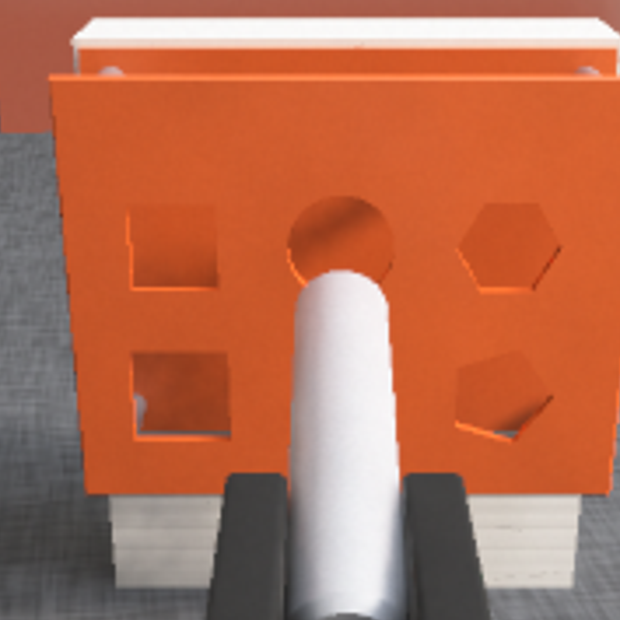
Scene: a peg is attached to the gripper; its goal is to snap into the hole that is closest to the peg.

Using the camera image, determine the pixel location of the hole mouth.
[341, 248]
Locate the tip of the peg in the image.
[341, 306]
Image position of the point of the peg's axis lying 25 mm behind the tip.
[342, 396]
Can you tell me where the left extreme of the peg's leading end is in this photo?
[305, 307]
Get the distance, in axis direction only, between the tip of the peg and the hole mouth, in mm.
20.1 mm
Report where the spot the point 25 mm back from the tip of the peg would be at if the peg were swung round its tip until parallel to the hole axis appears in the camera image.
[342, 368]
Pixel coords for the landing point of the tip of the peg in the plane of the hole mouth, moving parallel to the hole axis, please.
[339, 266]
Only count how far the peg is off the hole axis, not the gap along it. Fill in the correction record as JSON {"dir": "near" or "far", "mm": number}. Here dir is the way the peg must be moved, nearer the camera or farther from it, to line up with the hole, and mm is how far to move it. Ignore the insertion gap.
{"dir": "near", "mm": 3.1}
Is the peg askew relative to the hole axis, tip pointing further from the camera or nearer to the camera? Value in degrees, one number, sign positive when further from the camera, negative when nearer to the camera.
-10
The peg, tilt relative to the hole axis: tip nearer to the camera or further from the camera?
Nearer
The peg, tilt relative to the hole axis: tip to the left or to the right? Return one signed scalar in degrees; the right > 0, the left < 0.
0
